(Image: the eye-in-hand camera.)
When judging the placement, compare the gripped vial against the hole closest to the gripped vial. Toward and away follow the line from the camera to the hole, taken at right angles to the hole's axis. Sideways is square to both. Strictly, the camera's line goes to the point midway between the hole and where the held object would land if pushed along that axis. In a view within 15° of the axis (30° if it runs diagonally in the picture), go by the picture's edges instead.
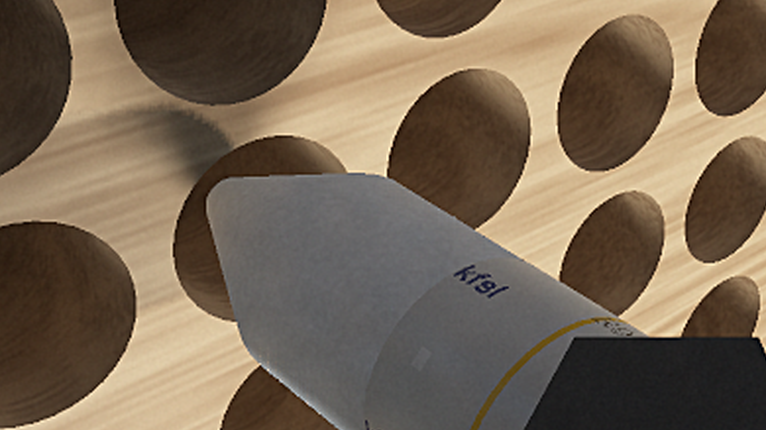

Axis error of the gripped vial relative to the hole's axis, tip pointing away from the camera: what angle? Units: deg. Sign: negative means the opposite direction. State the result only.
0.0
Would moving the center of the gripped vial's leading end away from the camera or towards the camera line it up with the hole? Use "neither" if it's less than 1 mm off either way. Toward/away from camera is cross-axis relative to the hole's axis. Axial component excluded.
away
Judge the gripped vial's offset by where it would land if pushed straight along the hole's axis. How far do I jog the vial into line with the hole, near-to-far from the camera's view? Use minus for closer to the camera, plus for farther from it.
+6.9 mm
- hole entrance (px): [269, 231]
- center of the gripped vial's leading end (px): [230, 202]
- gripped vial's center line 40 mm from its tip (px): [510, 401]
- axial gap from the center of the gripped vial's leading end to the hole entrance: 1.4 mm
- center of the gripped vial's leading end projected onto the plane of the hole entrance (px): [222, 196]
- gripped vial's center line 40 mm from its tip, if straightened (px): [510, 401]
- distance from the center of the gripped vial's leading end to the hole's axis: 6.9 mm
